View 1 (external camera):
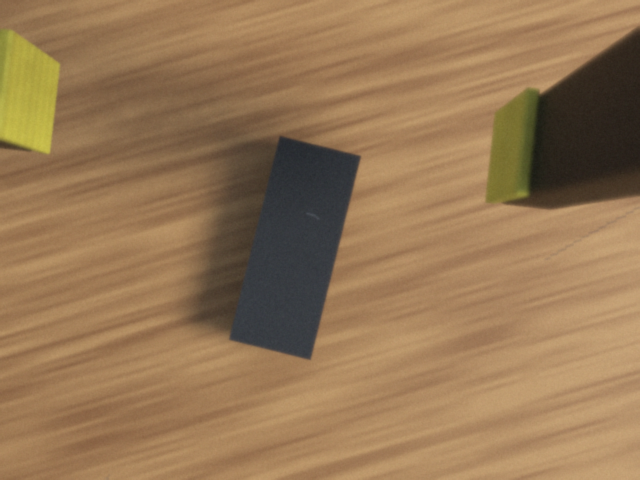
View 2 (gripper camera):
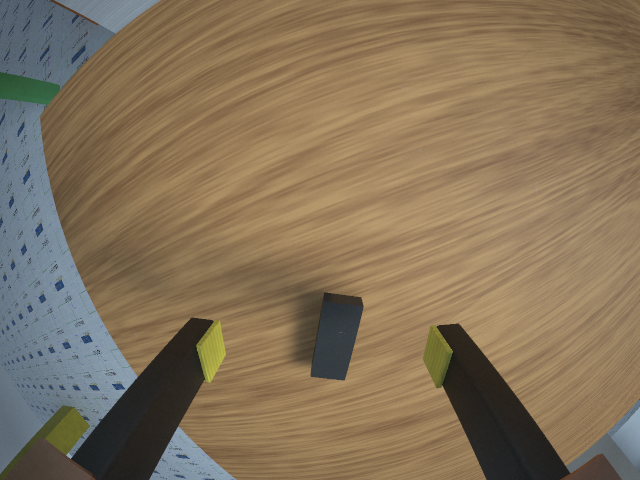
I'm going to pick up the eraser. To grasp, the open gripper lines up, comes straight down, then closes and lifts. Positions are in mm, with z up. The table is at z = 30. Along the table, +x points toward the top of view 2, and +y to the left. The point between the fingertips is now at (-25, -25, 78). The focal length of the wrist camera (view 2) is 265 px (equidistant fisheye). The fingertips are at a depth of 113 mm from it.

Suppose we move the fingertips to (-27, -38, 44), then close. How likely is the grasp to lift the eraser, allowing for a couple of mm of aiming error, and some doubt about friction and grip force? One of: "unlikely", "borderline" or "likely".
borderline

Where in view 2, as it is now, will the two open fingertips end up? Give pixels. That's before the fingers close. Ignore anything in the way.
(265, 311) and (428, 312)

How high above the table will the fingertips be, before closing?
14 mm
